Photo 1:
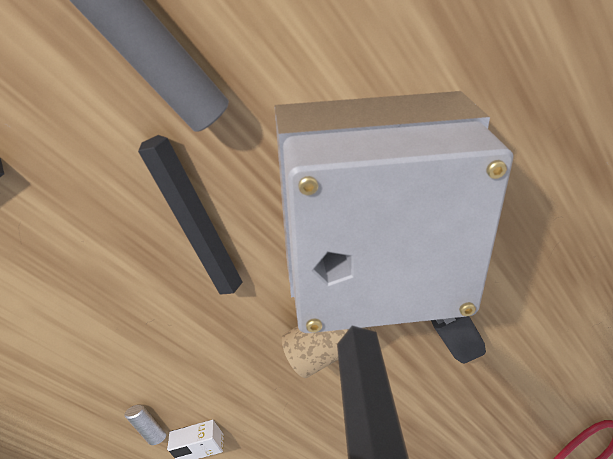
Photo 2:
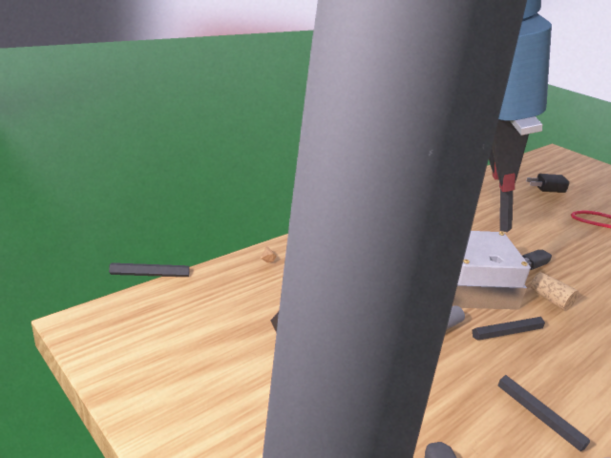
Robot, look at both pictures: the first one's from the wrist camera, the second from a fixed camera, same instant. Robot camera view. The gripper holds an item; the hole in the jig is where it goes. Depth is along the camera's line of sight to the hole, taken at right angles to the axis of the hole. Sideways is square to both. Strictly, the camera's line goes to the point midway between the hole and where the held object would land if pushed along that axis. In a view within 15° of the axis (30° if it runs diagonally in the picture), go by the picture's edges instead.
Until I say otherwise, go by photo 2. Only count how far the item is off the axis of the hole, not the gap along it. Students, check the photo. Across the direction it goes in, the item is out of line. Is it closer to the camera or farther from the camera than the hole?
Farther
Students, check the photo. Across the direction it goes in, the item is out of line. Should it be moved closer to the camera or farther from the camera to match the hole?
Closer
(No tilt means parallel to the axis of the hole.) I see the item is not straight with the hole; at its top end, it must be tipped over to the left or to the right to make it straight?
It must be tipped to the right.
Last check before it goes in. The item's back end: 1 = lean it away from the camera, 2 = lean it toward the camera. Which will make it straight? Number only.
1
